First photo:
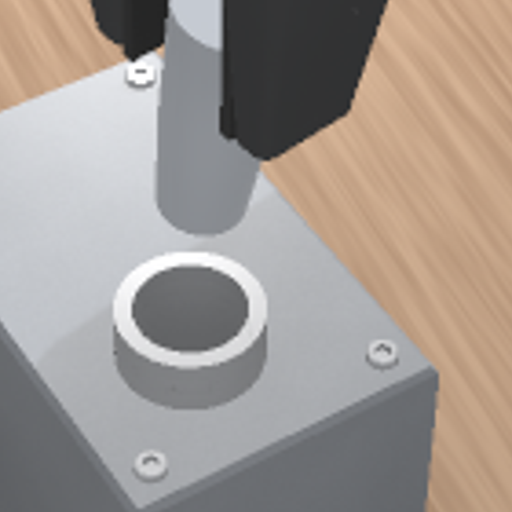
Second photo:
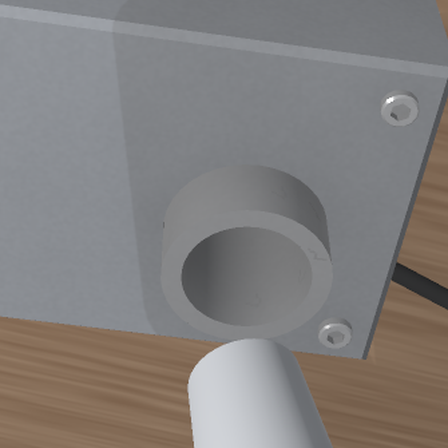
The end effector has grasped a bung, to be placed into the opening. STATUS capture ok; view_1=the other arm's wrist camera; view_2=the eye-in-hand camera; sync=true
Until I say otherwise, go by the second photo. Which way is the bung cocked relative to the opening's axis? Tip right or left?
left
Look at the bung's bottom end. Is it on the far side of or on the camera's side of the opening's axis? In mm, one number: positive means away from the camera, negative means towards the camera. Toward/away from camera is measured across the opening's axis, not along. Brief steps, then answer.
The second photo: tip at [244, 380], opening at [246, 277]
The first photo: tip at [201, 198], opening at [190, 308]
Let g be the gap along the axis, d the offset away from the second photo's camera, and s the offset to the right in the second photo
s ≈ -0.6 mm
In the second photo it looks 10.4 mm out along the axis: 0.67 g + 0.74 d = 10.4
In the first photo it looks 13.8 mm out along the axis: 0.67 g - 0.5 d - 0.55 s = 13.8
Solving: g = 18.3 mm, d = -2.5 mm
Final answer: -2.5
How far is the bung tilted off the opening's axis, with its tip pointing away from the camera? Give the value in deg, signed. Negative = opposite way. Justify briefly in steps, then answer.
If it were straight, the bung would be seen about 46° from end-on
It's seen about 48° from end-on
Its tail end leans 48 - 46 = 2° away from the camera, so its tip points towards the camera
Final answer: -2
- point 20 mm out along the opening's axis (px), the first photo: [190, 200]
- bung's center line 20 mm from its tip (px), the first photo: [219, 99]
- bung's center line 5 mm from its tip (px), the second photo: [253, 418]
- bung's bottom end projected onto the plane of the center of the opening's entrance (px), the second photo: [241, 261]
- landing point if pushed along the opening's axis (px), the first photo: [201, 295]
